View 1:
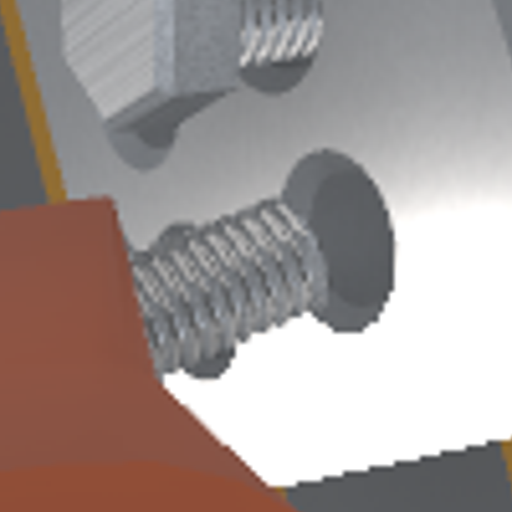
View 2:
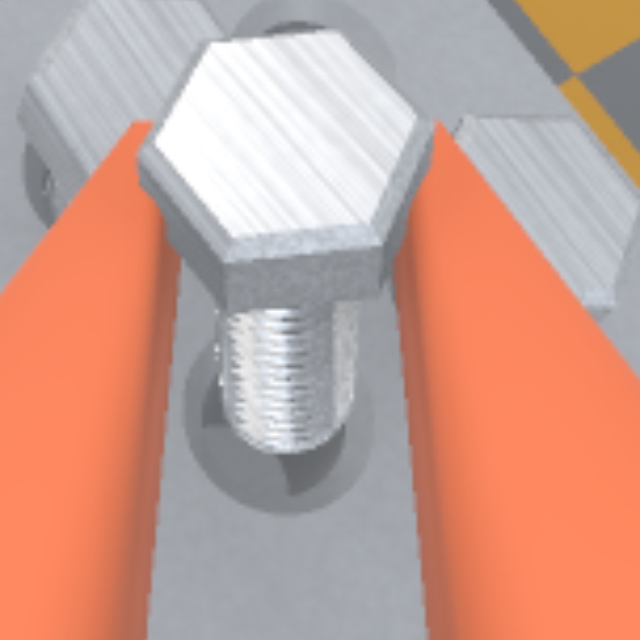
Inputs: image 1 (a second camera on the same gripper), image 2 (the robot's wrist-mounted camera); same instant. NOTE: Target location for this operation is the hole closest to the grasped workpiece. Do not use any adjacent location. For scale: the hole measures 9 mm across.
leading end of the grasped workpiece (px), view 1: [297, 252]
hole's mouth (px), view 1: [334, 242]
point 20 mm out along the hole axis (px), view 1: [60, 300]
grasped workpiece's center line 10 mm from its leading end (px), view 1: [157, 311]
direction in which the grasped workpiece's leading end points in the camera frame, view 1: [0.90, -0.31, 0.31]
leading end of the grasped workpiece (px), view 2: [286, 392]
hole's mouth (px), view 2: [279, 413]
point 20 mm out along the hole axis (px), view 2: [375, 277]
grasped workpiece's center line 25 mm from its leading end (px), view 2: [286, 155]
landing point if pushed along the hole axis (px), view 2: [275, 408]
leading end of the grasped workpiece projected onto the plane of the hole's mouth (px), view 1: [332, 245]
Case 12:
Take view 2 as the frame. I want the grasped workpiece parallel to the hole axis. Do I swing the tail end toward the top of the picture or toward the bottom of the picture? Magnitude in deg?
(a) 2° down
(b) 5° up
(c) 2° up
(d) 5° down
d
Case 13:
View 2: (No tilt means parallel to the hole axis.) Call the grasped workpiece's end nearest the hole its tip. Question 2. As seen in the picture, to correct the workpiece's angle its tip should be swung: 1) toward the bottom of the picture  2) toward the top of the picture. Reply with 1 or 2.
2
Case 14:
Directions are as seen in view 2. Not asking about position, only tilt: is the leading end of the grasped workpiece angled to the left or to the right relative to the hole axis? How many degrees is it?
right, 14°
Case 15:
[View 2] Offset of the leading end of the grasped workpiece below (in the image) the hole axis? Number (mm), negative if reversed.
-0.2
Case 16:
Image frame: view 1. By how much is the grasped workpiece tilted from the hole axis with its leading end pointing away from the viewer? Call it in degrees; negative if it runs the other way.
-12
